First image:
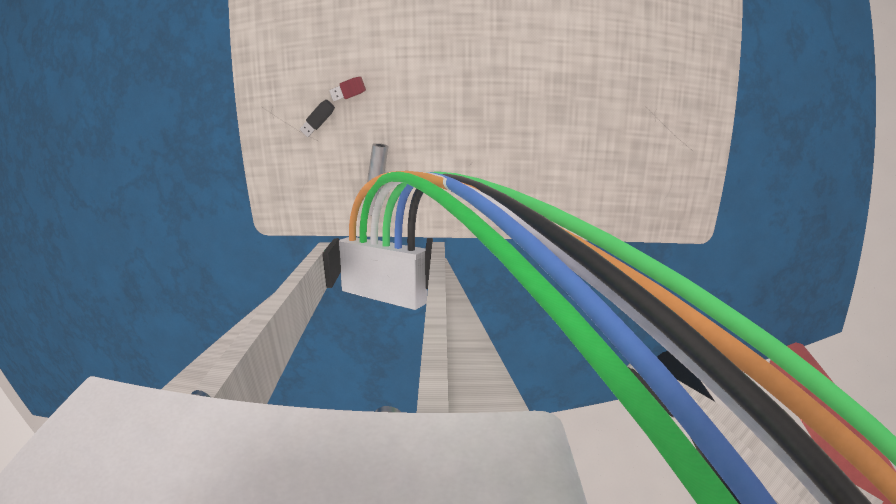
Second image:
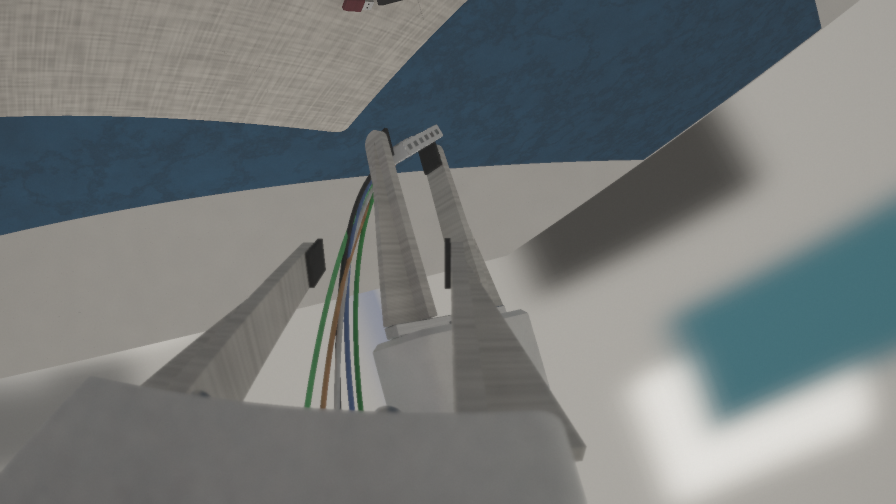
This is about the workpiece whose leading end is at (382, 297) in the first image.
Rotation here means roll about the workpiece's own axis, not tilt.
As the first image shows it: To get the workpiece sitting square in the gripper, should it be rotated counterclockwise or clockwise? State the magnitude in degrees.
30° counterclockwise
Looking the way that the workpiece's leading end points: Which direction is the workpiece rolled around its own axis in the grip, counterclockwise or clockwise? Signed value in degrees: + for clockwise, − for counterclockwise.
30
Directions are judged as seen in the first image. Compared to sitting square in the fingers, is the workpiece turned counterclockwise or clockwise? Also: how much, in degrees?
30° clockwise
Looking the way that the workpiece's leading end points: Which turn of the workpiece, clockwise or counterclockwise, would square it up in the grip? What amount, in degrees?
30° counterclockwise
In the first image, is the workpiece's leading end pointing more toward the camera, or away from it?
away
